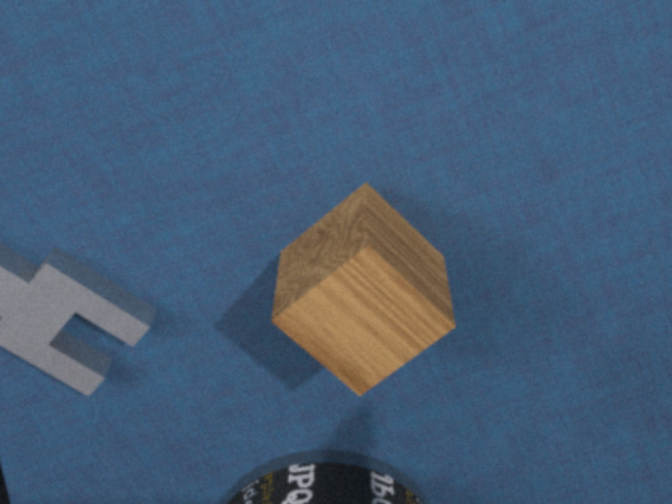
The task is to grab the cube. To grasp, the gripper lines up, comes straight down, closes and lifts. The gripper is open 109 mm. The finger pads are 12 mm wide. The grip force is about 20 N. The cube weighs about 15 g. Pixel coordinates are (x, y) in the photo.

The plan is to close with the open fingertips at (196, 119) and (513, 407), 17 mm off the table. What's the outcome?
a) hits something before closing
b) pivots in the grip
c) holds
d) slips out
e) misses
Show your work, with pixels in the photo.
Way in: clear.
The fingers overlap it by 12 mm from their tips.
Width at the pads: 28 mm
Once gripped, the pads press on it head-on.
Weight: about 15 g
Center of mass: (363, 286), 4 mm horizontally from the middle of where it's gripped
The pads can hold that.
Answer: c
